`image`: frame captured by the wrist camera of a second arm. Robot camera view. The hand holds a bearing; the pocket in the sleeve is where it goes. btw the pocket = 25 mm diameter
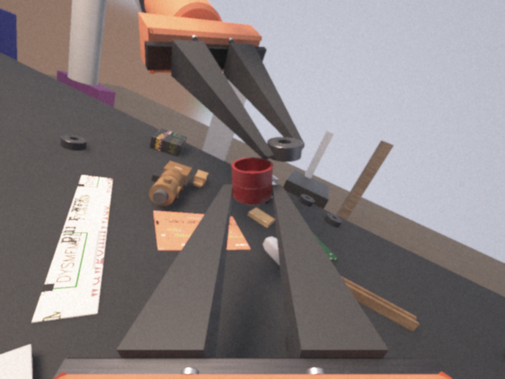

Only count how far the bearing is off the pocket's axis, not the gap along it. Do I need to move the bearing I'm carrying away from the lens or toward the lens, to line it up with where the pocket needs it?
I need to move it toward the lens.

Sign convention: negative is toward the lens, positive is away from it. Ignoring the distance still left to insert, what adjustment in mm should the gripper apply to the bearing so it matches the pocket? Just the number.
-11

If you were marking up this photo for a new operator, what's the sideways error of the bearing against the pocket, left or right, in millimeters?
Right, 21 mm

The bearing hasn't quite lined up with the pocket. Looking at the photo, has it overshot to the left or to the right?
It has overshot to the right.
